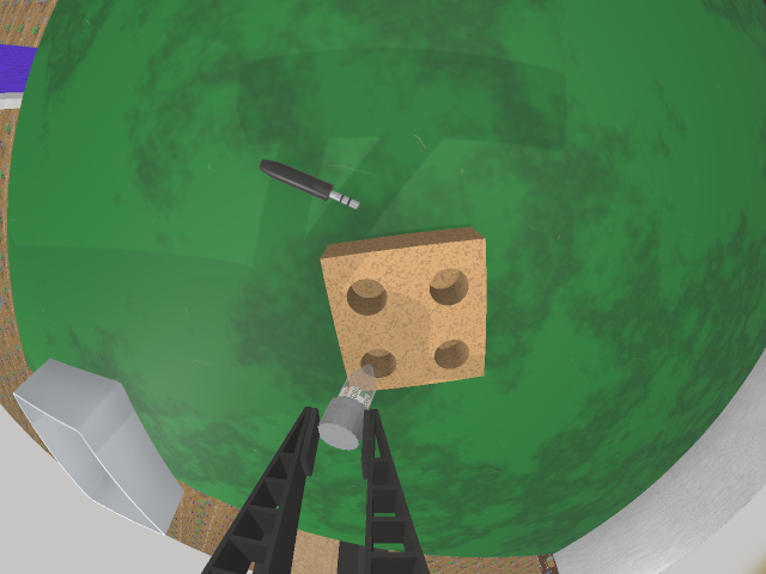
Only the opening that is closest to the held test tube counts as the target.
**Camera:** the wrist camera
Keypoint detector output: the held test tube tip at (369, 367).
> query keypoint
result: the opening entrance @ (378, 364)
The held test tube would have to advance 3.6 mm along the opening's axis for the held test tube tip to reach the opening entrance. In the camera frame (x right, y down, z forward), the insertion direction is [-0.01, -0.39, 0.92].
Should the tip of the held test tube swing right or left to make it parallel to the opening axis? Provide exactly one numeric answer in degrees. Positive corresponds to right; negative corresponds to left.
-15
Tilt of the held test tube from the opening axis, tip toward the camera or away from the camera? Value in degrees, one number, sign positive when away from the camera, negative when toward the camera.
-6
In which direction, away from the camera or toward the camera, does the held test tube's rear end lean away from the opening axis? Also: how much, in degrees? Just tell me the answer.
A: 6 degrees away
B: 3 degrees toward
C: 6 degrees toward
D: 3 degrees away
A
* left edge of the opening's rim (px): (360, 363)
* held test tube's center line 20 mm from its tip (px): (355, 398)
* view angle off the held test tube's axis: 46 degrees
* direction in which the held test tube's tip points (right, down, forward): [0.25, -0.46, 0.85]
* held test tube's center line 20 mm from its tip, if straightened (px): (367, 396)
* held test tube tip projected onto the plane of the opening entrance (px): (369, 362)
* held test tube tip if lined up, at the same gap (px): (378, 368)
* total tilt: 16 degrees
